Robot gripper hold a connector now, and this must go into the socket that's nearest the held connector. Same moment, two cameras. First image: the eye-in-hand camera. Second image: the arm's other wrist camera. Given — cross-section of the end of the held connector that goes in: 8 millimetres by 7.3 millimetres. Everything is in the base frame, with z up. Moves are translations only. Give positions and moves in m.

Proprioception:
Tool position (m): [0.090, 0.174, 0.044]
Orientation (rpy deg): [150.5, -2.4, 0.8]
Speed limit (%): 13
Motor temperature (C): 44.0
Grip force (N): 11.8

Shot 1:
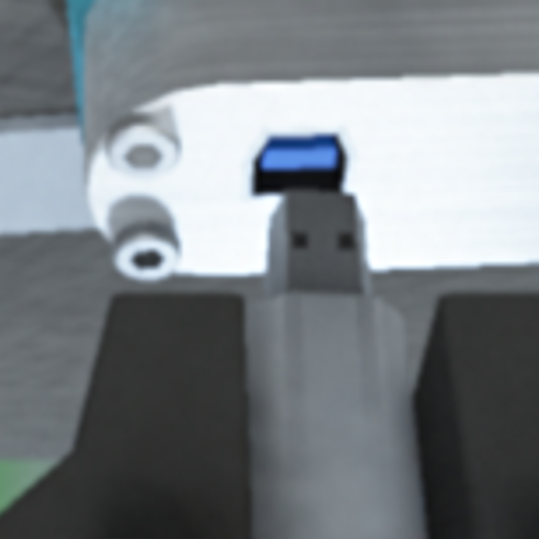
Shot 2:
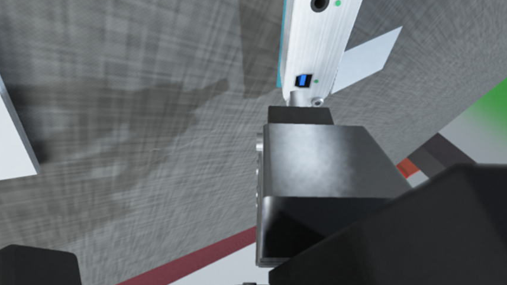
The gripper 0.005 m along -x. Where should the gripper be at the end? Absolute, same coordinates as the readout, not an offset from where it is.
[0.085, 0.174, 0.044]
